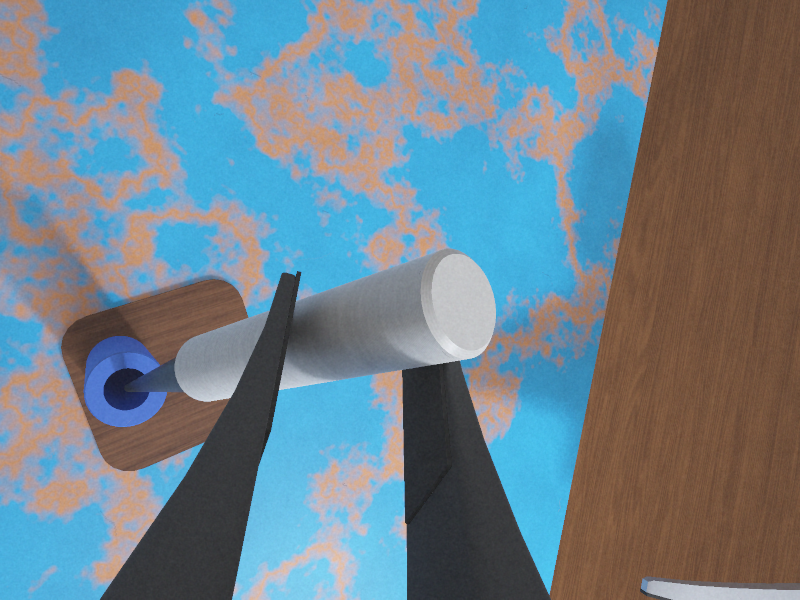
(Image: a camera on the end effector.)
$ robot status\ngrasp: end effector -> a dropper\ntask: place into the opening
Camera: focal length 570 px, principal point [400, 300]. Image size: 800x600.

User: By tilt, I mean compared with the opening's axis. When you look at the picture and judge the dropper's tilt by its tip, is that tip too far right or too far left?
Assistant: The tip is too far left.
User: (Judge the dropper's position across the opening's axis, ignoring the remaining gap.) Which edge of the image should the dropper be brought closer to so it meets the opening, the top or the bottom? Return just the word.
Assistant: bottom
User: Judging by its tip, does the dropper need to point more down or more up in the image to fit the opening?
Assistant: up
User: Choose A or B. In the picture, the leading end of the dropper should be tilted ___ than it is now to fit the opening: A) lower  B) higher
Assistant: B
